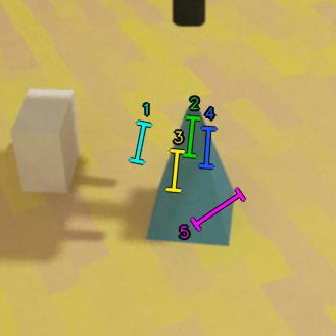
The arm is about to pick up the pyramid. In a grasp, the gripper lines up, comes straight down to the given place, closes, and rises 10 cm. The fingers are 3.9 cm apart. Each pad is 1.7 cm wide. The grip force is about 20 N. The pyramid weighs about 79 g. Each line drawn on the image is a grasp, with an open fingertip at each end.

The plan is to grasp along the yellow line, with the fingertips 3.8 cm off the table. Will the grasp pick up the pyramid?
Yes.
